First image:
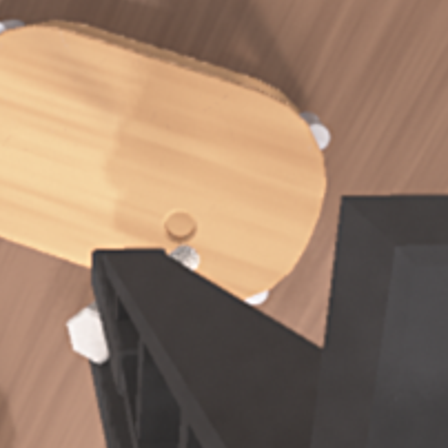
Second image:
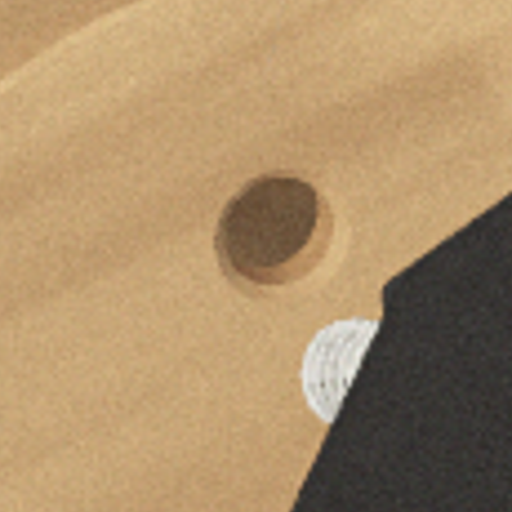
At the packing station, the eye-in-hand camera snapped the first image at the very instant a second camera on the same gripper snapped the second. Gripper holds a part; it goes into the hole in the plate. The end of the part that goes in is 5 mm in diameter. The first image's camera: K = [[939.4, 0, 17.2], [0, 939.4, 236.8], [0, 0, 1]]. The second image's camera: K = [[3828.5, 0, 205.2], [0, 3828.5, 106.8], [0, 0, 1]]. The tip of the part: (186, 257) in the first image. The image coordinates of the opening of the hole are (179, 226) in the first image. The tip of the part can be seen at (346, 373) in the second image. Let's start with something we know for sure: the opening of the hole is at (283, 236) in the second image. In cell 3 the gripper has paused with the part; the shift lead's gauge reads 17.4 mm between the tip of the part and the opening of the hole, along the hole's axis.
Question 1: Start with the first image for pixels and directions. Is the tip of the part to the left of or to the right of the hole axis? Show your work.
Tip at (186, 257), hole at (179, 226)
Gap along the axis ≈ 17.4 mm
Pushed straight in, it lands at (189, 233)
Its miss has a component of 10.3 px right
Scale that way ≈ 5.18 px/mm
Offset = 10.3 / 5.18 = 2.0 mm
So: right

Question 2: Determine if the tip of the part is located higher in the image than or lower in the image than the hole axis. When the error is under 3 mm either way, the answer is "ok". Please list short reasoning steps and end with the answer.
Tip at (186, 257), hole at (179, 226)
Gap along the axis ≈ 17.4 mm
Pushed straight in, it lands at (189, 233)
Its miss has a component of 6.2 px toward the bottom of the picture
Scale that way ≈ 4.95 px/mm
Offset = 6.2 / 4.95 = 1.3 mm
So: ok

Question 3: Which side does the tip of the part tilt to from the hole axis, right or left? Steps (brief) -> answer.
Tip at (186, 257)
30 mm back along its center line: (110, 321)
If it were straight, that would be at (179, 312)
The difference has a component of 69.6 px left
At about 6.69 px/mm, that's 69.6 / 6.69 = 10.4 mm
Its rear end leans asin(10.4 / 30) = 20° that way, so its tip points right
So: right

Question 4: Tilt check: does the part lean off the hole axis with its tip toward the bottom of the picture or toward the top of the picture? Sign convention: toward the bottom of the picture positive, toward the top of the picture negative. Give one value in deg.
-5

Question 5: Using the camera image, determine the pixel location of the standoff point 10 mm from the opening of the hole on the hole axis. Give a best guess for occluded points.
(177, 239)

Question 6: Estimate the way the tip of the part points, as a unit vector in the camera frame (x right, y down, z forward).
[0.53, -0.31, 0.79]

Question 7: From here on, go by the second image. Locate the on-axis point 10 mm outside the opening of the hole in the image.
(346, 306)

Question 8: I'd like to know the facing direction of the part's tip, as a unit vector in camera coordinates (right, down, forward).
[-0.46, 0.02, 0.89]

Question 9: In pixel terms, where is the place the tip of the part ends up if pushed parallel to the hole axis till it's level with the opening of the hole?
(237, 245)
